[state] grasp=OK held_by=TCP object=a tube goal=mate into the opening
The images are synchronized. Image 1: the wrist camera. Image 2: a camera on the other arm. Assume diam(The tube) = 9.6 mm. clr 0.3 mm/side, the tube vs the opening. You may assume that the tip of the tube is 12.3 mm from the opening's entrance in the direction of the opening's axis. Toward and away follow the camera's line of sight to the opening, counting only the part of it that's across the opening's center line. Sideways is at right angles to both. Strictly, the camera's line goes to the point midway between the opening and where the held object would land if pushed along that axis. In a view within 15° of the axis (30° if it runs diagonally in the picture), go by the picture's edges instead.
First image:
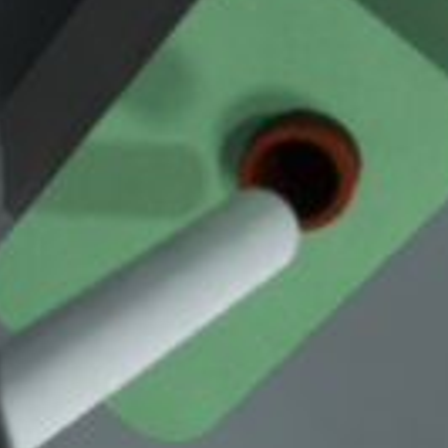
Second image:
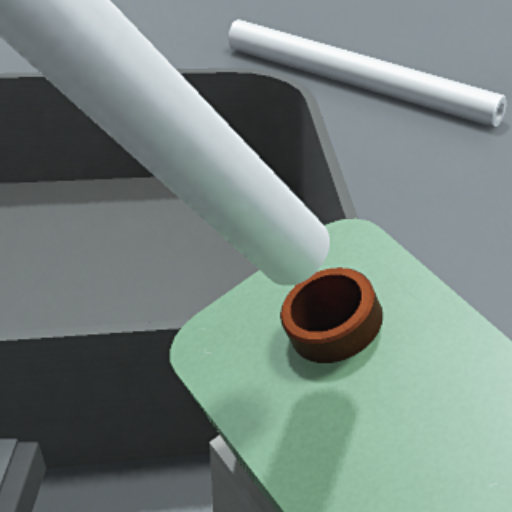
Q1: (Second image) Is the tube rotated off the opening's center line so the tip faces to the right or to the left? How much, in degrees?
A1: Right, 14°
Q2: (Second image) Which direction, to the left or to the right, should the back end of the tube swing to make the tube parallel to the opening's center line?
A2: Right
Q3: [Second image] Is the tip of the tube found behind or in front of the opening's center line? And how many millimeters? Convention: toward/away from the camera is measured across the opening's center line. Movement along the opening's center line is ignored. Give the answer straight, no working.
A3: In front, 2.1 mm
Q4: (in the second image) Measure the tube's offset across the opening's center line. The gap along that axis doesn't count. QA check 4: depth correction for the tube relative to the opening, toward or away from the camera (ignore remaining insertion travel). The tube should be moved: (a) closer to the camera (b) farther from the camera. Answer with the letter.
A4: b
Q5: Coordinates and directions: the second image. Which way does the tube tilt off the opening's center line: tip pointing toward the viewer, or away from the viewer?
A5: Away
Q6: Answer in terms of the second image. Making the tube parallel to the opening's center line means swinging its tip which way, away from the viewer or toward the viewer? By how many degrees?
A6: Toward, 6°
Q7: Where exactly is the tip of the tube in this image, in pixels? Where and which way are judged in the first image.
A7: (256, 231)
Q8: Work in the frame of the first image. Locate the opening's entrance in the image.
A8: (294, 180)
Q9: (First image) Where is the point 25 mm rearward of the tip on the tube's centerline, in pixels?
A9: (153, 301)
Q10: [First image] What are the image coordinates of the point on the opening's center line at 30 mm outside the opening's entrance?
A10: (242, 298)
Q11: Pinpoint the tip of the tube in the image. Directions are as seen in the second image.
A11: (296, 252)
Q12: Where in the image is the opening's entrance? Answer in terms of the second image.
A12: (325, 302)
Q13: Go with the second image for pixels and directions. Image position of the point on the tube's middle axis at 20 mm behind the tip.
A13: (205, 163)
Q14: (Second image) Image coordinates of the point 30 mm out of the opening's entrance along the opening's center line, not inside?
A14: (243, 134)
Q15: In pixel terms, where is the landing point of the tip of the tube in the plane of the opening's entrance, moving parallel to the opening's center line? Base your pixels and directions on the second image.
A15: (327, 314)
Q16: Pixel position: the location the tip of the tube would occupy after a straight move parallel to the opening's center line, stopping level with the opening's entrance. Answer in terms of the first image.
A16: (276, 186)
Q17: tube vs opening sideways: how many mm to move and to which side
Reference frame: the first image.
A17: 1.6 mm, right
